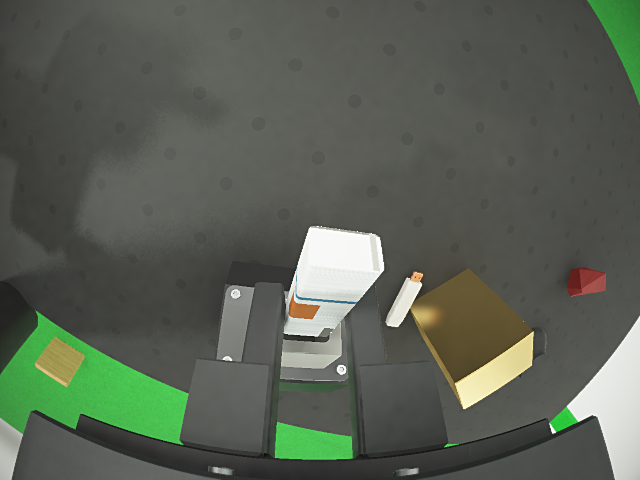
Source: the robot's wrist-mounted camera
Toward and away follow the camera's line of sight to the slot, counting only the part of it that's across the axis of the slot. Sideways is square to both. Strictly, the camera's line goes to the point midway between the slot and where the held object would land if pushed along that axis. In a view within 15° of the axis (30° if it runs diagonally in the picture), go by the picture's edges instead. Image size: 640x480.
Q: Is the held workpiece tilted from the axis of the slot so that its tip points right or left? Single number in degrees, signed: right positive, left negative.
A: 0
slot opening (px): (305, 325)
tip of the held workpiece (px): (306, 322)
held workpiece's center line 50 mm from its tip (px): (342, 256)
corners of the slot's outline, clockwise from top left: (281, 308), (329, 313), (329, 342), (279, 339)
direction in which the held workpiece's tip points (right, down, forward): [-0.22, 0.56, 0.80]
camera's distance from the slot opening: 11.9 cm
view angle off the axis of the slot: 21°
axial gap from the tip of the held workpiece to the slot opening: 3.8 mm
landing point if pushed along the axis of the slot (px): (304, 325)
